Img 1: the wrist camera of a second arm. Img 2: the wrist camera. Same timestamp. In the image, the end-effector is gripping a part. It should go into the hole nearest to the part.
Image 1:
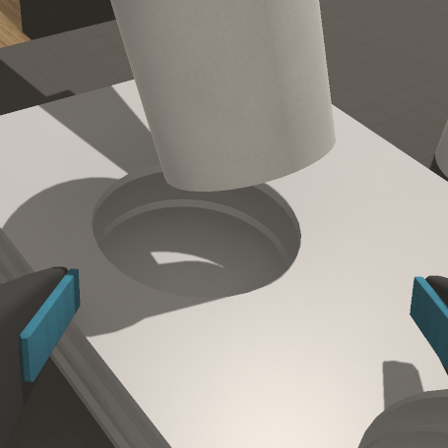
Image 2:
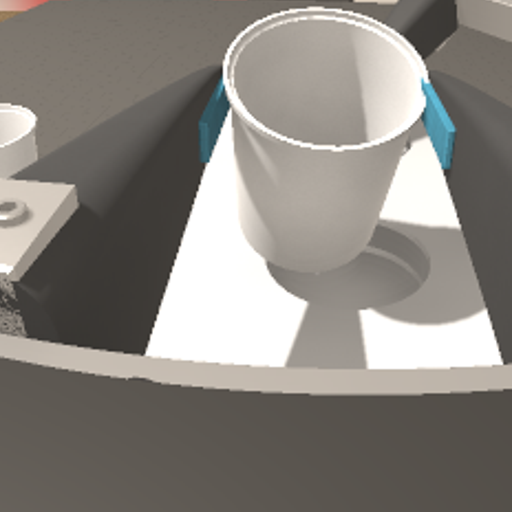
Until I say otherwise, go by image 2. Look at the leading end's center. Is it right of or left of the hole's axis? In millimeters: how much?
left, 14.8 mm
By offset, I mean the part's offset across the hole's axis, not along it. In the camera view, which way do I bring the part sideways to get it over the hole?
To the right
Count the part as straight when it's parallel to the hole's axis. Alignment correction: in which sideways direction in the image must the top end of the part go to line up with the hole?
Left
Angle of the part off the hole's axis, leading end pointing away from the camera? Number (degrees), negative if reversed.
+25
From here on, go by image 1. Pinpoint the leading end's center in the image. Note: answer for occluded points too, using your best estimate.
(248, 155)
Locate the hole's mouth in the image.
(197, 222)
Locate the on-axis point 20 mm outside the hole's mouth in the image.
(204, 162)
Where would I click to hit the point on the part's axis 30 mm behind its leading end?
(223, 40)
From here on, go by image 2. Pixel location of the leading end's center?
(307, 211)
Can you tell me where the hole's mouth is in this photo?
(348, 256)
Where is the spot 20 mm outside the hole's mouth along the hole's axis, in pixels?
(352, 207)
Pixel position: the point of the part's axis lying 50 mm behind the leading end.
(322, 109)
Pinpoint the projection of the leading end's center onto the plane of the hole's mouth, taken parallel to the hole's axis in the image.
(305, 253)
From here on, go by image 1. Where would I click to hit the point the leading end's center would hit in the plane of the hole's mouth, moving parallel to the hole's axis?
(239, 206)
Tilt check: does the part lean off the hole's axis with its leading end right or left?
right
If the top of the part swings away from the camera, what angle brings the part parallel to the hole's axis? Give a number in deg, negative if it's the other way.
-15
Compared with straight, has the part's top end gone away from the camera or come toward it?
Away
